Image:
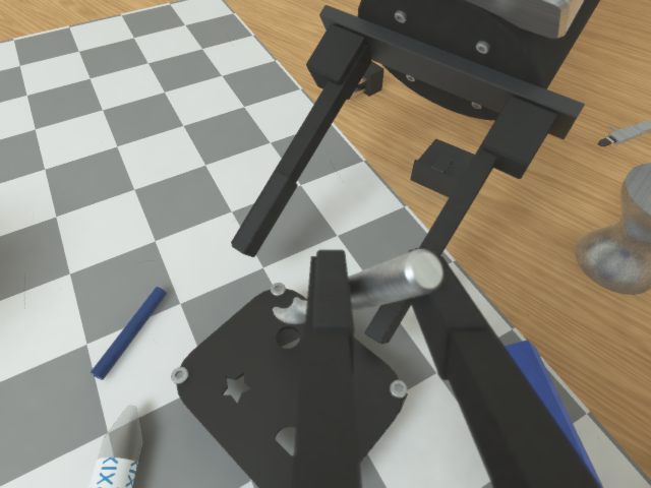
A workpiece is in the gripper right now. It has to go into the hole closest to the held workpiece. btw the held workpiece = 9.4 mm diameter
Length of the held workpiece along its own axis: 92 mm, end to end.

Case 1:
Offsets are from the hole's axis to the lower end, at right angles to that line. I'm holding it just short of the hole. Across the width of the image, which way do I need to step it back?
To the right.

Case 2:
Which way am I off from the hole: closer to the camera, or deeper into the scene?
Deeper into the scene.

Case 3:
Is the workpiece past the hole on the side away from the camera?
Yes

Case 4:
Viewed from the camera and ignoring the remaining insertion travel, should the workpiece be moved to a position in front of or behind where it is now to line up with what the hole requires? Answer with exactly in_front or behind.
in_front

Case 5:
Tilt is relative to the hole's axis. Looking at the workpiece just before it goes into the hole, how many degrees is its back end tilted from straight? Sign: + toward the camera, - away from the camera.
+26°

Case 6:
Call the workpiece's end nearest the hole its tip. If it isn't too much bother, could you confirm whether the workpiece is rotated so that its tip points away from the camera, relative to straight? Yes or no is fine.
Yes

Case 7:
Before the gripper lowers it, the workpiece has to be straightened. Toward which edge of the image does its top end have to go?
Left

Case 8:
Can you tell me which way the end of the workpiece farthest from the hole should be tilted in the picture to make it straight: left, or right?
Left
